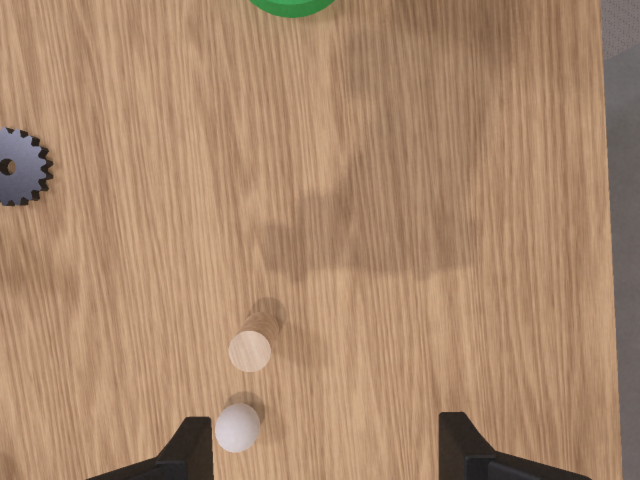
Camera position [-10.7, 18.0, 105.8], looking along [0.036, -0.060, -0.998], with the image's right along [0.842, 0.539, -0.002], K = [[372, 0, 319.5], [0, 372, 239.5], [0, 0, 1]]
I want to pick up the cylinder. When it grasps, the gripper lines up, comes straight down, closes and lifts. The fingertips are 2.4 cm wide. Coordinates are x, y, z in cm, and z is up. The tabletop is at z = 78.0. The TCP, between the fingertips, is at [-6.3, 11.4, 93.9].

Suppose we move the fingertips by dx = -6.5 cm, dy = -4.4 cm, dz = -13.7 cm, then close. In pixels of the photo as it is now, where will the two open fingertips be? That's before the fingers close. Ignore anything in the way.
[157, 331] and [264, 329]

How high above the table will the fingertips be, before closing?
2.1 cm

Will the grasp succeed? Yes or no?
No

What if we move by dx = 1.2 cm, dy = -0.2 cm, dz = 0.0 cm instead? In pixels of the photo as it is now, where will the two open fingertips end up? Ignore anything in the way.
[240, 475] and [464, 471]
